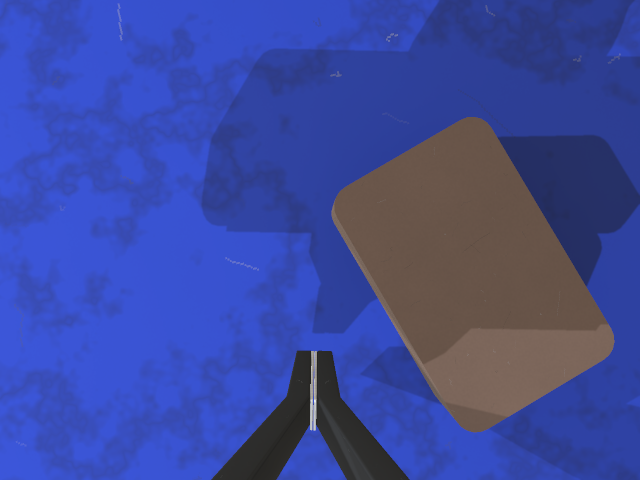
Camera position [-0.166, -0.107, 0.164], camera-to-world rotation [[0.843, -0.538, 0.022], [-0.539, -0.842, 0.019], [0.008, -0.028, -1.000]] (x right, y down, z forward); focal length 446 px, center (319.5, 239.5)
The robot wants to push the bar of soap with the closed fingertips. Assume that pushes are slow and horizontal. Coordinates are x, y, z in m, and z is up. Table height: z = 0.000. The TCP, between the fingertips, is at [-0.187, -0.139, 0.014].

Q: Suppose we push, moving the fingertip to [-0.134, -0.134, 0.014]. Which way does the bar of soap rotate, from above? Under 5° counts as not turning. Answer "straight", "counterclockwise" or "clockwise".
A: clockwise

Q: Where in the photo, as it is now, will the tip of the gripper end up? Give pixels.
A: [440, 267]

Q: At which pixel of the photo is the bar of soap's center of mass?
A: [460, 271]

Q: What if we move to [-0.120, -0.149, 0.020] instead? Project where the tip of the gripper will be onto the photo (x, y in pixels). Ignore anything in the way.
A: [505, 283]

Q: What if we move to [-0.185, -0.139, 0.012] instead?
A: [317, 360]
